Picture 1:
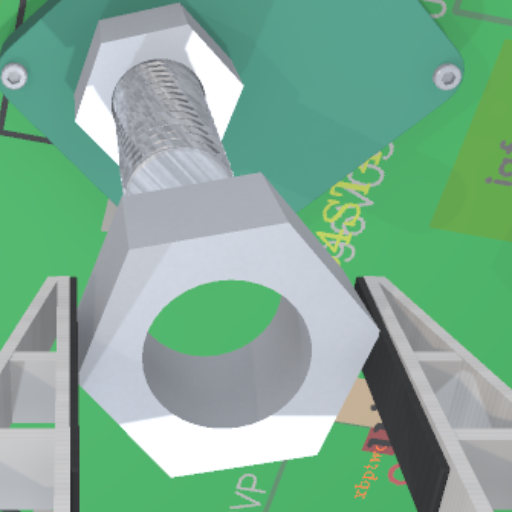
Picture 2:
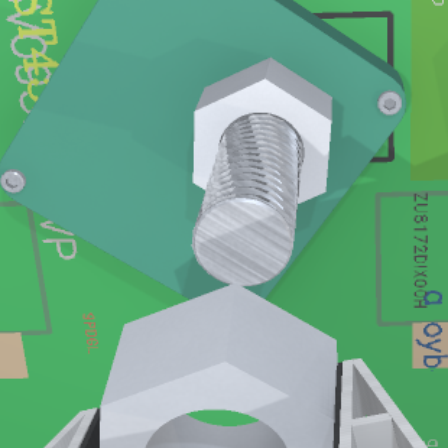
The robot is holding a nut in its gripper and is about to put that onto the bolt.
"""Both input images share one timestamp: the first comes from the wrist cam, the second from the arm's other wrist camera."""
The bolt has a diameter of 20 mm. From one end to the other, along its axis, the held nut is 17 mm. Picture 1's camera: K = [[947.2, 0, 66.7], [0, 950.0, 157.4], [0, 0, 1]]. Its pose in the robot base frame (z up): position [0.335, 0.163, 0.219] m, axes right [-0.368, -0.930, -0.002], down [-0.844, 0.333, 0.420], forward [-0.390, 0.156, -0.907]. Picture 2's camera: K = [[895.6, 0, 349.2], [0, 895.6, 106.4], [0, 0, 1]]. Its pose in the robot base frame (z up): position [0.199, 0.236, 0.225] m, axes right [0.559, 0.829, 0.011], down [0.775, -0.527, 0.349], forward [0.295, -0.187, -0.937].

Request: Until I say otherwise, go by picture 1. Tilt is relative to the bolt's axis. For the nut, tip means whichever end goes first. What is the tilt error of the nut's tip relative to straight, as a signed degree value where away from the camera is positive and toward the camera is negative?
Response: +5°
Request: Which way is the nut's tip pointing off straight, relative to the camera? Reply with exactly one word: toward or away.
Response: away
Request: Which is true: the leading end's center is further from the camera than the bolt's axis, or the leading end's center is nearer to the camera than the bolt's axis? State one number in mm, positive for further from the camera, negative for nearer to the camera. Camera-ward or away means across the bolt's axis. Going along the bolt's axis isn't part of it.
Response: -4.0
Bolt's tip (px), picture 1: [180, 199]
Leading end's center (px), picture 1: [207, 291]
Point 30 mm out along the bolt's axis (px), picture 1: [202, 295]
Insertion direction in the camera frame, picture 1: [0.00, -0.42, 0.91]
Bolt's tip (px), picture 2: [242, 244]
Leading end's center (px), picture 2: [227, 377]
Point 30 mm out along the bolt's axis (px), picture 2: [223, 336]
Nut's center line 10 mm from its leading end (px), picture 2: [221, 426]
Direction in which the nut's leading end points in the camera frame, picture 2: [-0.03, -0.44, 0.90]
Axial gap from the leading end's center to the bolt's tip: 35.2 mm
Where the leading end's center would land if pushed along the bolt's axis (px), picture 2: [249, 262]
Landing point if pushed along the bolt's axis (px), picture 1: [180, 178]
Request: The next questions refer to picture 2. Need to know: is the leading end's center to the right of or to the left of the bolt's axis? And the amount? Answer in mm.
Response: 1.9 mm right
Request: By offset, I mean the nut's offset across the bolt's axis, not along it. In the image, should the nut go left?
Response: Yes
